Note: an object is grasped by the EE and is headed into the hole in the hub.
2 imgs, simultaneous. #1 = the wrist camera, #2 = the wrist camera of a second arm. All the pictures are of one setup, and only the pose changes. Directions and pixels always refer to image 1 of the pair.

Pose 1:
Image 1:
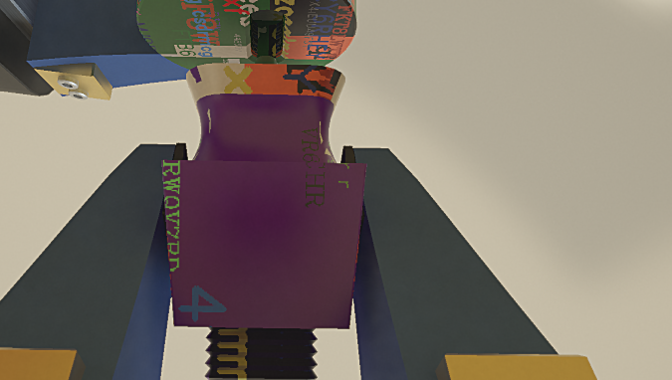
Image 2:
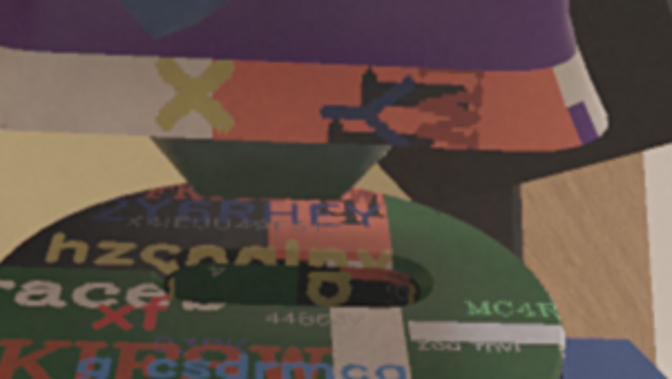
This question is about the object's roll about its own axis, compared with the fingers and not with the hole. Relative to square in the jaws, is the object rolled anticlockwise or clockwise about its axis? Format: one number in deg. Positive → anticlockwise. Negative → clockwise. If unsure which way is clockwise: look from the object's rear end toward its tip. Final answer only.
0

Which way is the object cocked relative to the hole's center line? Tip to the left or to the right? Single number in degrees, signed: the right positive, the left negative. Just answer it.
0

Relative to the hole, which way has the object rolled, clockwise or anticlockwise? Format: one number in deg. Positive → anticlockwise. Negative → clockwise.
0

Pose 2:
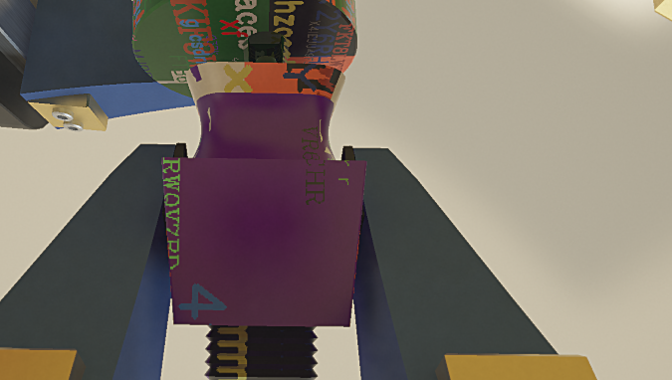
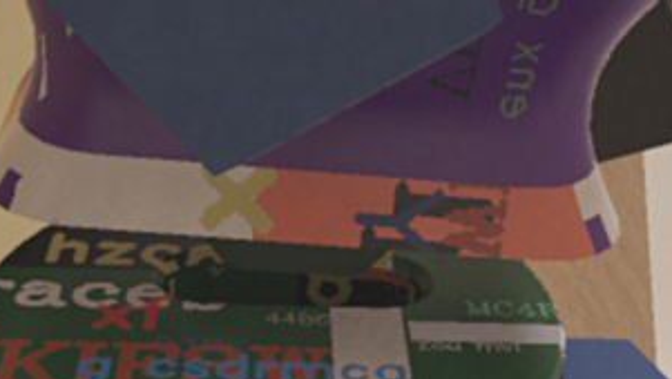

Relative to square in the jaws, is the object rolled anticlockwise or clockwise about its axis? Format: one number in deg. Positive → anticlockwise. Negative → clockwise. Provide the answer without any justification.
0

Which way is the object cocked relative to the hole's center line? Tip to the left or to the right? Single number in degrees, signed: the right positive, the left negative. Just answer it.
2

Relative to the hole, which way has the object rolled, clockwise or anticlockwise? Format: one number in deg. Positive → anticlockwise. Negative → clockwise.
0

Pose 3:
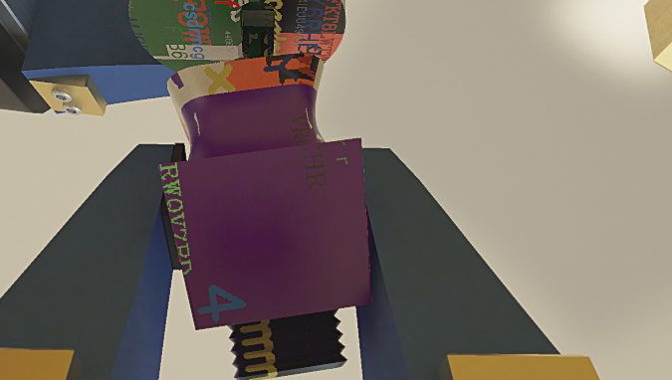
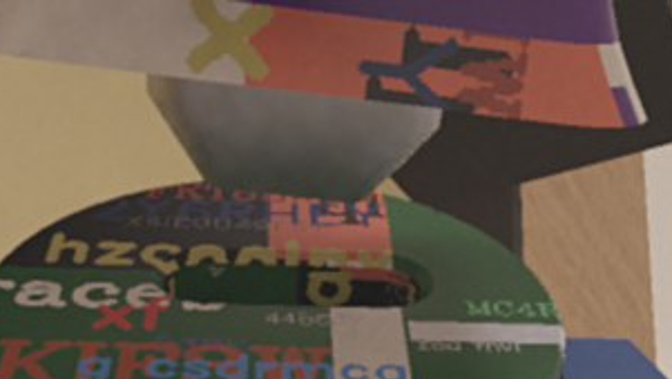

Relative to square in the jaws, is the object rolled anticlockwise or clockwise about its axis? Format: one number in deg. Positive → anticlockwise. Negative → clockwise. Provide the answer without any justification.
0

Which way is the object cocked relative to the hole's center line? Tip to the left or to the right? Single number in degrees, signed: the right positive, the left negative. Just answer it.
-9

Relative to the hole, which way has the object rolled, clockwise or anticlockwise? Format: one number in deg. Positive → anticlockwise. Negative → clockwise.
0
